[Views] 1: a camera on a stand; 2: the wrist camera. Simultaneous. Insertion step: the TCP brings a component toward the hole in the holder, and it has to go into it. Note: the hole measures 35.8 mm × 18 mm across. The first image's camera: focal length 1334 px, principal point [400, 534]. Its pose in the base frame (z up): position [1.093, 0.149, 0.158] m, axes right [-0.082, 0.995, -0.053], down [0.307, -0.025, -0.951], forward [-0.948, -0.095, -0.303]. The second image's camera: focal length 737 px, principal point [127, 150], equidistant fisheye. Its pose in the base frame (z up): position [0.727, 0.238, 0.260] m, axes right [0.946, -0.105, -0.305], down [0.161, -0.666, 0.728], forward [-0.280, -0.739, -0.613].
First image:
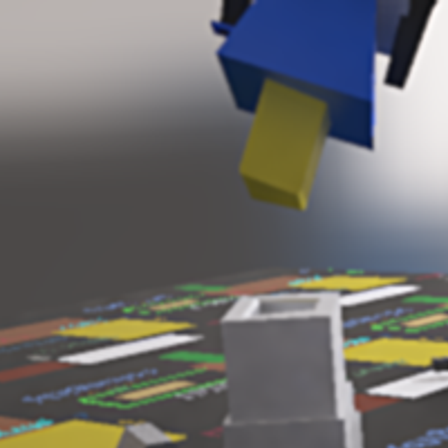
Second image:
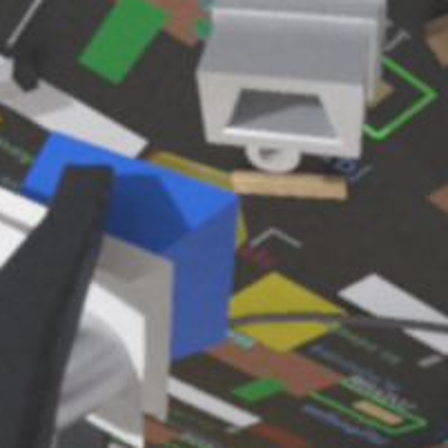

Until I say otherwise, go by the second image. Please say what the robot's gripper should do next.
Tilt the component's back end 20 deg to the right and 16 deg further from the camera, pivoting on its tip. Move the component 17.8 mm to the right and 7.0 mm nearer to the camera. Then push it straight in.
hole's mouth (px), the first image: [283, 305]
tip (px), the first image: [273, 195]
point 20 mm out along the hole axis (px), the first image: [277, 235]
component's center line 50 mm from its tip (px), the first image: [321, 32]
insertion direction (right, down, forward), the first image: [0.05, 0.95, 0.30]
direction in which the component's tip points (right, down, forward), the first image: [-0.29, 0.96, 0.03]
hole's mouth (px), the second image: [280, 115]
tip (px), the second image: [195, 189]
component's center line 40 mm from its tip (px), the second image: [110, 260]
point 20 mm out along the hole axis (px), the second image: [268, 165]
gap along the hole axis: 30.3 mm
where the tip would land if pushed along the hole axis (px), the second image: [220, 114]
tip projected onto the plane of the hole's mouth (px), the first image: [281, 297]
